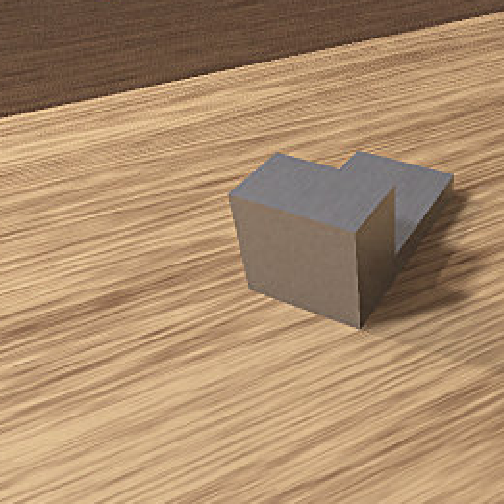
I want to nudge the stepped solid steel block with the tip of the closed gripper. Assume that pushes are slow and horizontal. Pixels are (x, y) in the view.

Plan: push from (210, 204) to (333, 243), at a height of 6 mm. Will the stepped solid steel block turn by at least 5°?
No

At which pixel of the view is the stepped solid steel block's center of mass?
(341, 227)
